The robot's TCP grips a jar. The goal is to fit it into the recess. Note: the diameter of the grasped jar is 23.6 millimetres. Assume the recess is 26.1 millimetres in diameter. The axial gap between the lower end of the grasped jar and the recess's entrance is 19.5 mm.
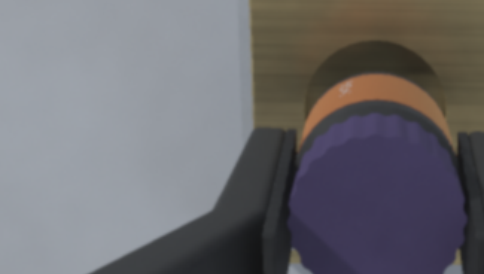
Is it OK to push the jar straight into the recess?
Yes. It's lined up and straight, so push it straight in.

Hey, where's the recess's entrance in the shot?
[375, 112]

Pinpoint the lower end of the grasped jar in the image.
[376, 141]

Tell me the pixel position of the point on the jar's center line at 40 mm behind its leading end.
[377, 218]

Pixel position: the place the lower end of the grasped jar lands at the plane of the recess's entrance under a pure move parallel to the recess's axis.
[376, 115]

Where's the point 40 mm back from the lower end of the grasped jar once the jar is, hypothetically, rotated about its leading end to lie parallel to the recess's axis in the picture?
[375, 217]
